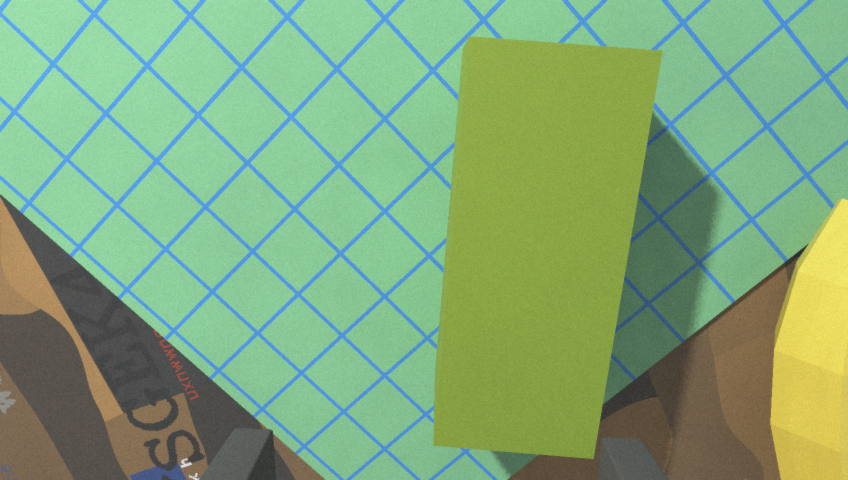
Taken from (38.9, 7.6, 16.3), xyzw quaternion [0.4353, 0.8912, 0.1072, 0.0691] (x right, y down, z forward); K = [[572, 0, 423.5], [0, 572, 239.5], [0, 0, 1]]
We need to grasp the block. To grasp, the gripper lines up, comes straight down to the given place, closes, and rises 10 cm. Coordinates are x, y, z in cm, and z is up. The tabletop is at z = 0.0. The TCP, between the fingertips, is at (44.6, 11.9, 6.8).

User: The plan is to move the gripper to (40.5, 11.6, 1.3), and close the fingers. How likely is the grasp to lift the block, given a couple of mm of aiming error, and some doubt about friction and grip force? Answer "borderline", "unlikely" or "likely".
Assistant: likely

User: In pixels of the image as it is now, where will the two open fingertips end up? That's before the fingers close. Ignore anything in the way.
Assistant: (407, 233) and (639, 237)

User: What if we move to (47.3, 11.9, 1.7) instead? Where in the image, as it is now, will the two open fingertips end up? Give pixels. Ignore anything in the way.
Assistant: (273, 422) and (488, 427)

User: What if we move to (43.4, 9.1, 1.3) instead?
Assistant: (270, 260) and (496, 263)
